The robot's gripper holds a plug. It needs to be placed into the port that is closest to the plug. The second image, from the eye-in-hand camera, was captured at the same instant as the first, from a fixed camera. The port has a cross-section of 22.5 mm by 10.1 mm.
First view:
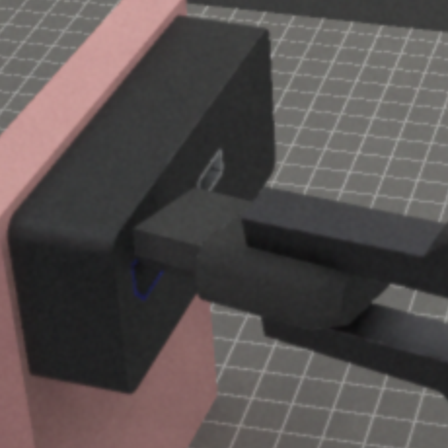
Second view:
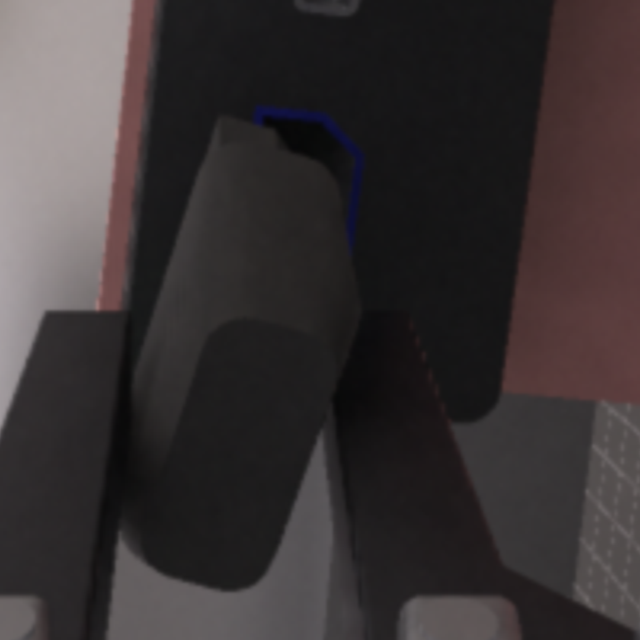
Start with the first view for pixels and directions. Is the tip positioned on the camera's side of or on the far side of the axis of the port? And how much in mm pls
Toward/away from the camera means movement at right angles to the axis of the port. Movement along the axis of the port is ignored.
camera's side, 4.4 mm
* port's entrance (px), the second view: x=298, y=226
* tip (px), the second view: x=233, y=225
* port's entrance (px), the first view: x=157, y=254
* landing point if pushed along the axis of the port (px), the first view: x=154, y=227
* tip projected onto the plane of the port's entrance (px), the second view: x=232, y=220
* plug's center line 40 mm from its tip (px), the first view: x=340, y=274
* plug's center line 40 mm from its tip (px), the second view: x=236, y=417
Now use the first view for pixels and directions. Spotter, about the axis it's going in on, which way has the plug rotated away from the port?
Clockwise
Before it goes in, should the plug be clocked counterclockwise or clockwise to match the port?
counterclockwise
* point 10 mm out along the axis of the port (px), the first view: x=203, y=262
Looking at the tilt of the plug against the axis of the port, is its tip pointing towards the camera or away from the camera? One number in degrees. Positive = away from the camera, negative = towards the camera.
9
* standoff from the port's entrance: 2.1 mm
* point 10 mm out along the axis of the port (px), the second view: x=309, y=248
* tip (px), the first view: x=164, y=228
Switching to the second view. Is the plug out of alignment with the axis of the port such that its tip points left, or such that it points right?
right
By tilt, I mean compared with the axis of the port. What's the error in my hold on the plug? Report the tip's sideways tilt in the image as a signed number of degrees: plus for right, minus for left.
3°
